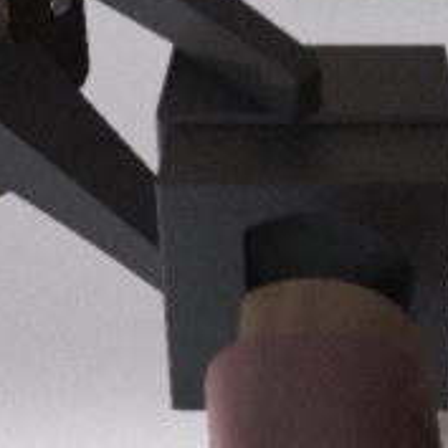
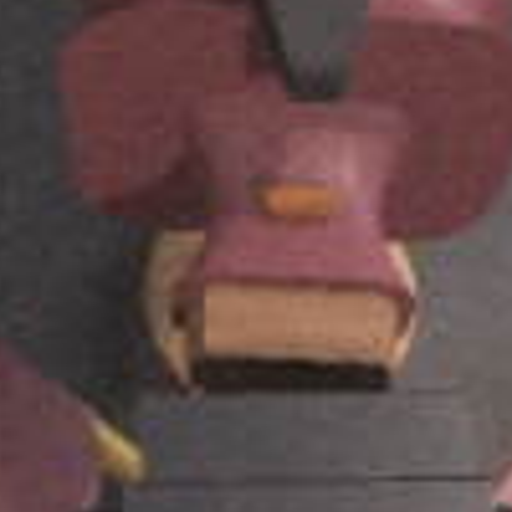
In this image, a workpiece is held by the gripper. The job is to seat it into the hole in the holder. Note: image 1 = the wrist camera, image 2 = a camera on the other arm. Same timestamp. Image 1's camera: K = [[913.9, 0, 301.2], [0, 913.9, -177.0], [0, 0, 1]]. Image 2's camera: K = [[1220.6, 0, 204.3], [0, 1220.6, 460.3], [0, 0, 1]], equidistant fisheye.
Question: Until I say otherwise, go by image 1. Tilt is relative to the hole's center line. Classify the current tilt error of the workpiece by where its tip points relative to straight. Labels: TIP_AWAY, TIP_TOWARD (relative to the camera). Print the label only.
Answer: TIP_TOWARD
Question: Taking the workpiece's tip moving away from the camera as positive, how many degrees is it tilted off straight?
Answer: -4°
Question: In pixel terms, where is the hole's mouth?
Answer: [309, 303]
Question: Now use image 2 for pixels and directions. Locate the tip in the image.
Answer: [290, 379]
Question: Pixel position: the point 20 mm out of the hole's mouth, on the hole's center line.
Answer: [284, 280]
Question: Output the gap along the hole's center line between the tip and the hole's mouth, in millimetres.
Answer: 7.4 mm
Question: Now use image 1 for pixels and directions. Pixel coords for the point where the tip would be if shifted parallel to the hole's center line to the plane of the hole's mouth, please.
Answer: [312, 304]
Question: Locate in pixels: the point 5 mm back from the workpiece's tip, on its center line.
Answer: [312, 404]
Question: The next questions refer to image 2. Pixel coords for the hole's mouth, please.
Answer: [291, 438]
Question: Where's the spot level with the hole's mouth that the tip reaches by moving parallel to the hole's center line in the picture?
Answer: [292, 439]
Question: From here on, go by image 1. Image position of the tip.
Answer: [312, 360]
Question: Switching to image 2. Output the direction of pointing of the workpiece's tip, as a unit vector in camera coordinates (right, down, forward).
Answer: [-0.05, 0.96, -0.28]
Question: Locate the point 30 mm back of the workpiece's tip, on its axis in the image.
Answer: [294, 158]
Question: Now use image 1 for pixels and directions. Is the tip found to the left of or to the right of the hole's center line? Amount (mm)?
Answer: right, 0.3 mm
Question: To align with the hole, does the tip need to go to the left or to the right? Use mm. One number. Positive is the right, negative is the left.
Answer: -0.3
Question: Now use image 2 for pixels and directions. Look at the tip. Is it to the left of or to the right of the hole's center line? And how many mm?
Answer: right, 0.1 mm
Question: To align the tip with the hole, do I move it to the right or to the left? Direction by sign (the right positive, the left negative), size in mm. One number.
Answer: -0.1
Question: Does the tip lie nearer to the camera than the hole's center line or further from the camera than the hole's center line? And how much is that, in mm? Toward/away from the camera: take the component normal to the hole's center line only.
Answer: further, 0.3 mm
